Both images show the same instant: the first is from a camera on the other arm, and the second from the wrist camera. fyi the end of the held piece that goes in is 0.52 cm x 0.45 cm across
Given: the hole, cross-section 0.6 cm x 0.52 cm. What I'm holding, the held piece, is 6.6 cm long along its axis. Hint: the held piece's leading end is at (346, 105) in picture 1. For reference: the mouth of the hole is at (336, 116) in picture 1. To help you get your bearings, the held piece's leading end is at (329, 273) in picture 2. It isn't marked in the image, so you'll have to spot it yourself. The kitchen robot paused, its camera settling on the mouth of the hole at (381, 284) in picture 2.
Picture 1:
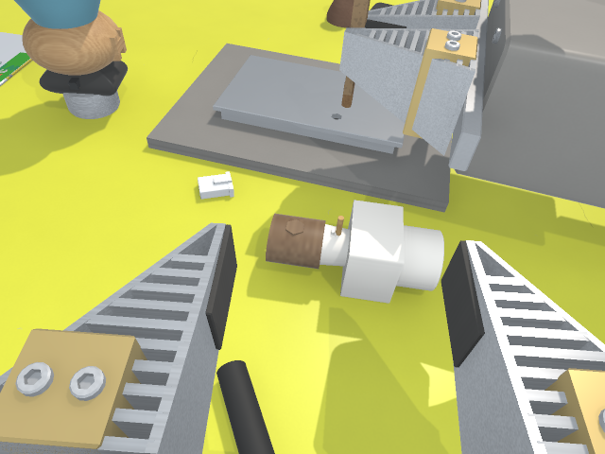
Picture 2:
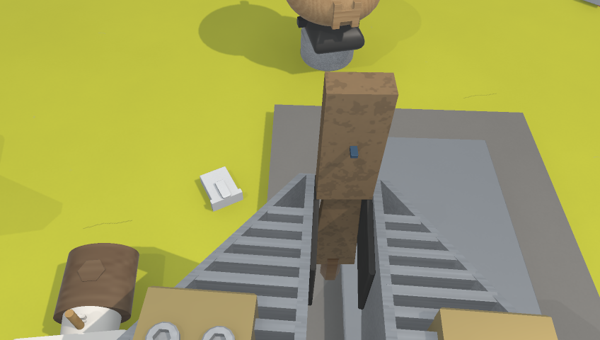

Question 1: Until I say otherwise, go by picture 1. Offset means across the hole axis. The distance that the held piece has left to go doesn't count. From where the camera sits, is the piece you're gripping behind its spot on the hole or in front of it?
In front
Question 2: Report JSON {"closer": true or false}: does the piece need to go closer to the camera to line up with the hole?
{"closer": false}
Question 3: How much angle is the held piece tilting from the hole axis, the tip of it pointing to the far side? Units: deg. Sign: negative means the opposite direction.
0
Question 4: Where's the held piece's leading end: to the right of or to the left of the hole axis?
Right
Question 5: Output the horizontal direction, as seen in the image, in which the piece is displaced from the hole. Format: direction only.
right
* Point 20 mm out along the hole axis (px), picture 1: (341, 81)
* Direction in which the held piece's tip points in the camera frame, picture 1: [-0.06, 0.68, 0.73]
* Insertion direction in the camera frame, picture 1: [-0.06, 0.68, 0.73]
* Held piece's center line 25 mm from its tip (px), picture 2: (337, 223)
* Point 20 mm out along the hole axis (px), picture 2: (393, 253)
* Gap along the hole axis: 18.6 mm
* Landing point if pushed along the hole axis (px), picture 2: (324, 301)
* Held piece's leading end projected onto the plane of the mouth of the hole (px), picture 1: (341, 138)
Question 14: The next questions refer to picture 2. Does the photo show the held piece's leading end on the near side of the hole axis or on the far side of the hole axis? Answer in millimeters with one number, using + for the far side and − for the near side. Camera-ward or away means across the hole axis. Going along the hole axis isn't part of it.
-11.1
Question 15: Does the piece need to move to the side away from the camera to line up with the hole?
Yes
